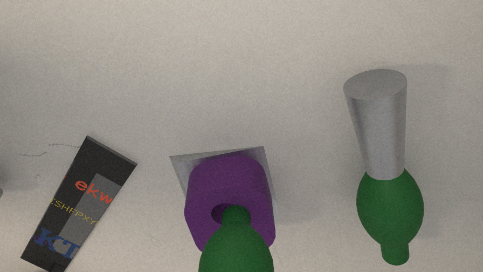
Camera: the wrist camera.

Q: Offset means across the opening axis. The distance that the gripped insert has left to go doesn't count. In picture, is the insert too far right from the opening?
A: Yes
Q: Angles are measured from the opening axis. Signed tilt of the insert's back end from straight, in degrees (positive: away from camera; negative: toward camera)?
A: -7°
